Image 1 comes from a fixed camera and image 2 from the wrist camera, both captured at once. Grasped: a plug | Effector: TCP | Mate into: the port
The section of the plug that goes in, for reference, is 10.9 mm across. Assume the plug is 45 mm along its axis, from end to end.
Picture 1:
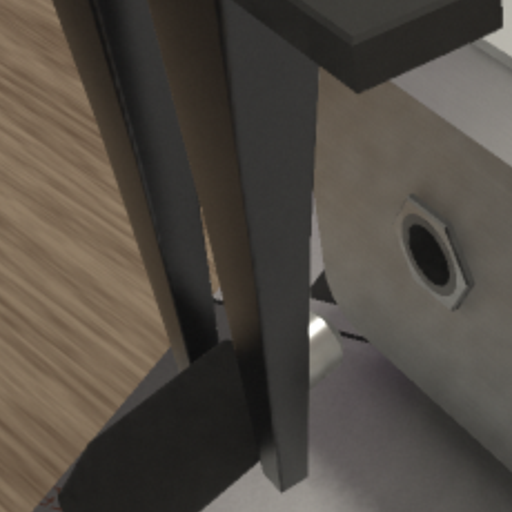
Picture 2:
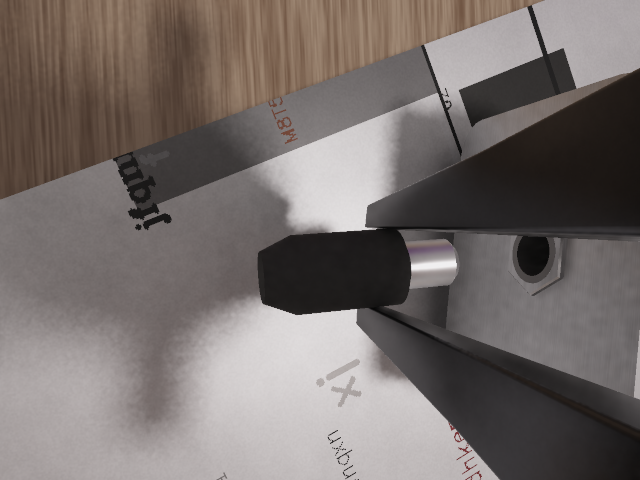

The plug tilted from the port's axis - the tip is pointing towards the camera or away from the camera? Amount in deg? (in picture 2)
4° towards
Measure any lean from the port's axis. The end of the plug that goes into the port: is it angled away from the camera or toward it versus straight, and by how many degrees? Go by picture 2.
Toward the camera, 4°
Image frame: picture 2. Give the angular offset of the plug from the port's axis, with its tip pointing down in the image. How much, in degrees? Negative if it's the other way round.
-9
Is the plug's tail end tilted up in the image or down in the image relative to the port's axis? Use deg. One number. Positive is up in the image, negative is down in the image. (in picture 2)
-9
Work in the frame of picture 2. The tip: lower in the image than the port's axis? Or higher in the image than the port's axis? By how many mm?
3.8 mm lower
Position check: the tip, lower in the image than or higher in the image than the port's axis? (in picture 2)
Lower
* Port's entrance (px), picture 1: (428, 255)
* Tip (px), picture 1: (326, 331)
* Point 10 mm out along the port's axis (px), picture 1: (378, 282)
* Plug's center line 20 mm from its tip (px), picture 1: (225, 412)
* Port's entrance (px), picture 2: (532, 252)
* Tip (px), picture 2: (451, 261)
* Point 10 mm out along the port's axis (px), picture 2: (498, 249)
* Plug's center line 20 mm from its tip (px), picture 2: (370, 268)
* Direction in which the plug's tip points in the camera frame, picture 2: [0.97, -0.07, 0.22]
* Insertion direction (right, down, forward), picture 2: [0.95, 0.09, 0.29]
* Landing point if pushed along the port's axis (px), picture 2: (531, 268)
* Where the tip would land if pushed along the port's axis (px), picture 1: (442, 266)
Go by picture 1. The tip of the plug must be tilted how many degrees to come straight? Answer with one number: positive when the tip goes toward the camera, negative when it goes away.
+4°
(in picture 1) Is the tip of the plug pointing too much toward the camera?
No
